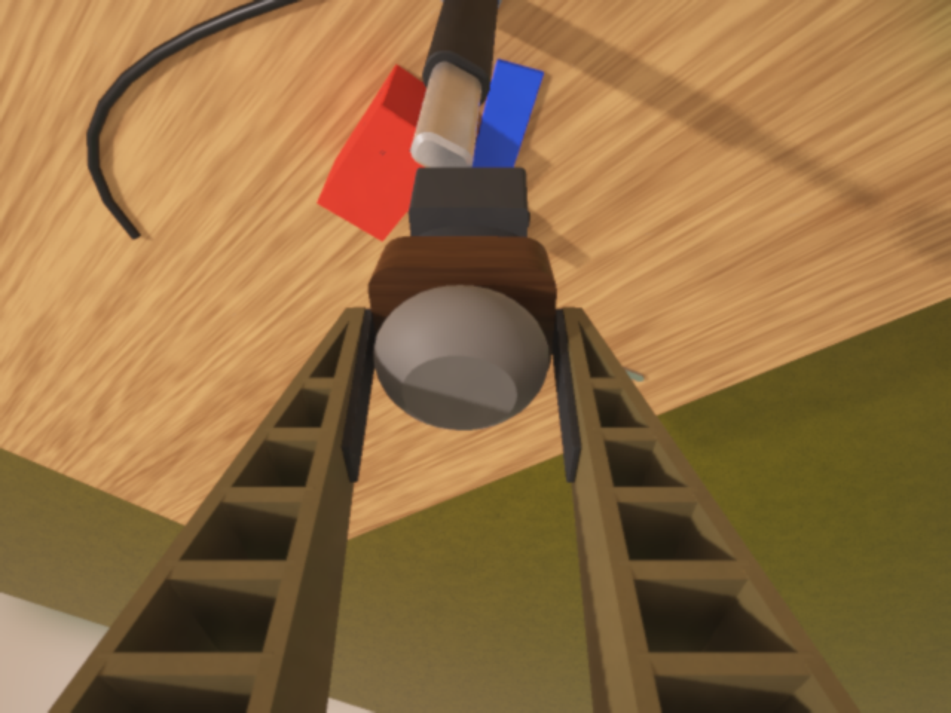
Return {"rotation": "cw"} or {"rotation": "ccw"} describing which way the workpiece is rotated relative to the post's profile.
{"rotation": "ccw"}

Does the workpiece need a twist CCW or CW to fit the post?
It needs a 29° twist CW.

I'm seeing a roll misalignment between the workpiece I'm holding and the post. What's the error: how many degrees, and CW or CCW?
29° CCW

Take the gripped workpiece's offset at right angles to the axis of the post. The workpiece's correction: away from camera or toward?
Toward the camera.

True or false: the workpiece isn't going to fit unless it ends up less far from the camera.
True

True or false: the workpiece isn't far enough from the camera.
False

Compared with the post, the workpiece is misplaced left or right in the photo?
Right
